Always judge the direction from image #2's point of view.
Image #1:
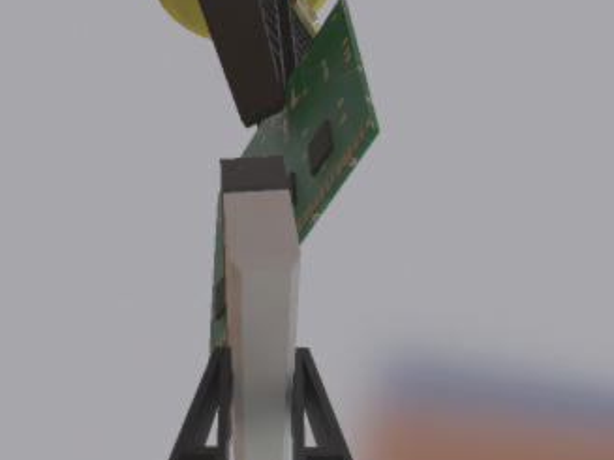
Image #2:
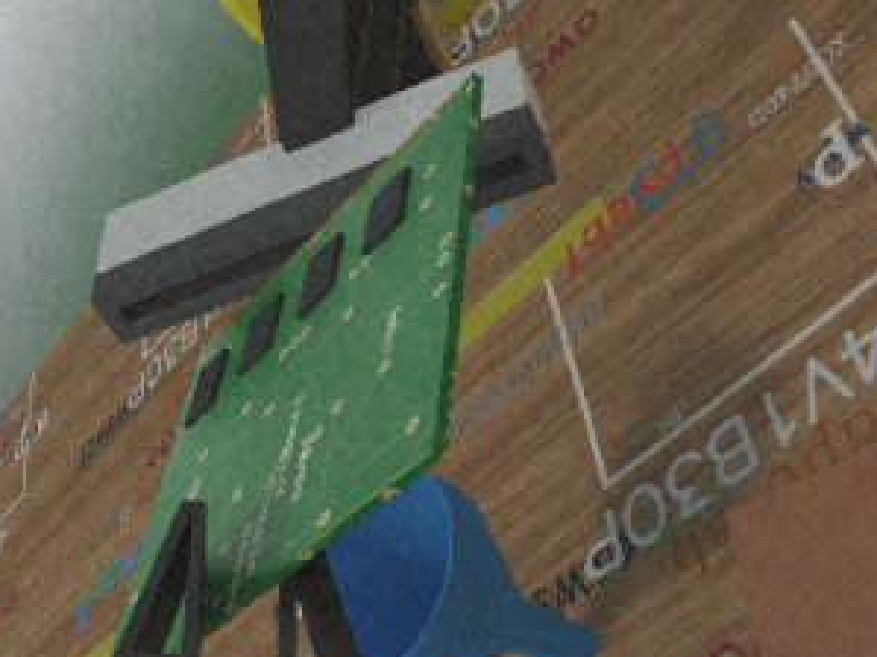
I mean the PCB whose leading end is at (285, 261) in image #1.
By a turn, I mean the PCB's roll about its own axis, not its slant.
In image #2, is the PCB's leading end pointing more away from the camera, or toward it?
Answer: away

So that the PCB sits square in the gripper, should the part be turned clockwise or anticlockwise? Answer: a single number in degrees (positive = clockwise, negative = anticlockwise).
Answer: -32
